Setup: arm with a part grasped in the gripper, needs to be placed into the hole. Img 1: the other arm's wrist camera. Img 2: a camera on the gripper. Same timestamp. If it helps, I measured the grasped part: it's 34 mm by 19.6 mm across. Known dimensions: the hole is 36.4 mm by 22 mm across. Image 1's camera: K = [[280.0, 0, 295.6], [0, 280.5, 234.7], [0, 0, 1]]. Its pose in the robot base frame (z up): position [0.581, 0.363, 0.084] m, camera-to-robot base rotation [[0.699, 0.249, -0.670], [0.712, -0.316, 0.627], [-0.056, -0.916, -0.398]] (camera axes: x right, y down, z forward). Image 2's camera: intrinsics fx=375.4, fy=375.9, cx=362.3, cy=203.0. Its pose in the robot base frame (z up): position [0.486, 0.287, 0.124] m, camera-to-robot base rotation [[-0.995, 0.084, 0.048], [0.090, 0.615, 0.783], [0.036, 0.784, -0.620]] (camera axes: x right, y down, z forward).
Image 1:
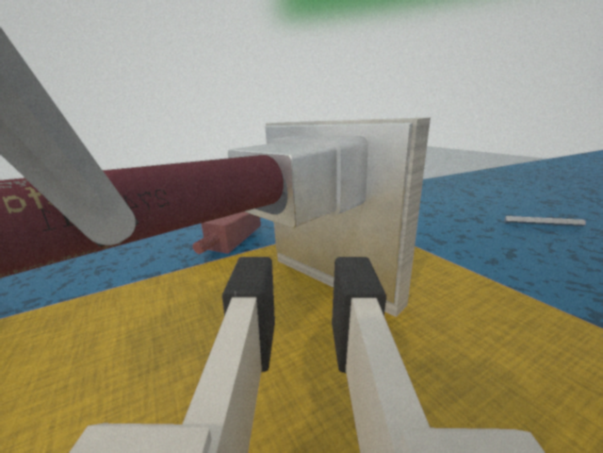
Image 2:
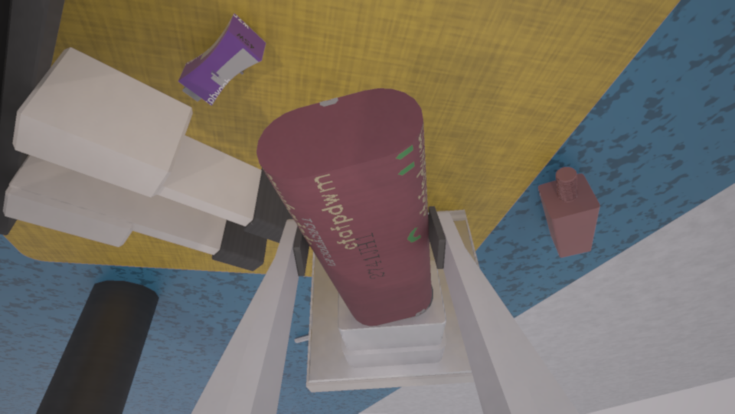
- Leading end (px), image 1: [254, 180]
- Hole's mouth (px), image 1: [258, 186]
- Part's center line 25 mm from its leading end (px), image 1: [200, 190]
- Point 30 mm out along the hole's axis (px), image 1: [191, 203]
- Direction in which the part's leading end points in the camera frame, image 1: [0.66, -0.27, 0.70]
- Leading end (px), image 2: [390, 297]
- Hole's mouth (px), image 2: [389, 293]
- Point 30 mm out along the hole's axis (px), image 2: [386, 256]
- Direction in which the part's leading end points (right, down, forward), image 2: [0.17, 0.55, 0.82]
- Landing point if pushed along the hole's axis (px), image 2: [390, 299]
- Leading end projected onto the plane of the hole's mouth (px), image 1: [257, 180]
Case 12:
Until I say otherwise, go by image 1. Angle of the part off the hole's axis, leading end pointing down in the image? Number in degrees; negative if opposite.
+2
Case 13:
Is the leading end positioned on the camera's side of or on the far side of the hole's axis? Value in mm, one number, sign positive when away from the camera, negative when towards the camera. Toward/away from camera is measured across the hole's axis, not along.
-1
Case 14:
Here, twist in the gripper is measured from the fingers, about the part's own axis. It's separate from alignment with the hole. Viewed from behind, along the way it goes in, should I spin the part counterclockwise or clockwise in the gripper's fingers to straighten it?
clockwise
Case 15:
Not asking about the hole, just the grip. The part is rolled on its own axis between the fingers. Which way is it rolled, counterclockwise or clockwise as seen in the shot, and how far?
Counterclockwise, 9°
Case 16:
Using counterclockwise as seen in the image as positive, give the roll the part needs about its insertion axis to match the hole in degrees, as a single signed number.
-8
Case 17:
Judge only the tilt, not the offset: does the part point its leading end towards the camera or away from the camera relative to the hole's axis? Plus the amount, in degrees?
5° away
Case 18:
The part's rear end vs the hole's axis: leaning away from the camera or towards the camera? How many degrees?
5° towards
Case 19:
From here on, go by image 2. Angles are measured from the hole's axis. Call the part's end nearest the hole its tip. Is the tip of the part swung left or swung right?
It's swung right.
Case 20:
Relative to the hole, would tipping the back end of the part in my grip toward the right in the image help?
Yes
